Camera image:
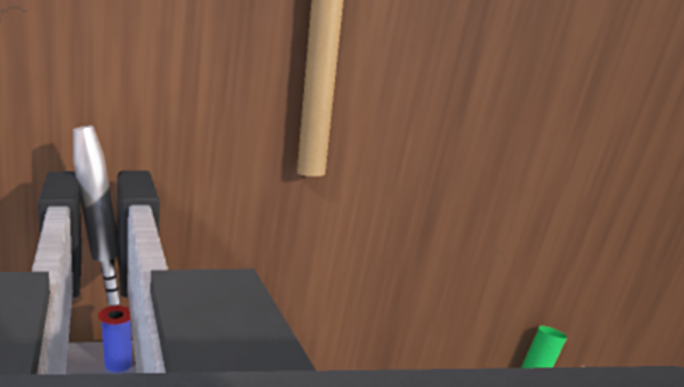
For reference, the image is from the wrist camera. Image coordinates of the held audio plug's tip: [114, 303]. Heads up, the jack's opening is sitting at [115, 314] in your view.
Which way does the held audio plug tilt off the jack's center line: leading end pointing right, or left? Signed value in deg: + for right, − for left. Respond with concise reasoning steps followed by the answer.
Leading end at [114, 303]
30 mm back along its center line: [95, 194]
If it were straight, that would be at [108, 193]
The difference has a component of 13.4 px left
At about 4.17 px/mm, that's 13.4 / 4.17 = 3.2 mm
Its tail end leans asin(3.2 / 30) = 6° that way, so its leading end points right
So: 6
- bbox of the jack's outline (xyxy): [107, 310, 123, 319]
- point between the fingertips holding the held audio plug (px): [99, 215]
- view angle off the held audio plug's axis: 60 degrees
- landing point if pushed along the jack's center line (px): [115, 313]
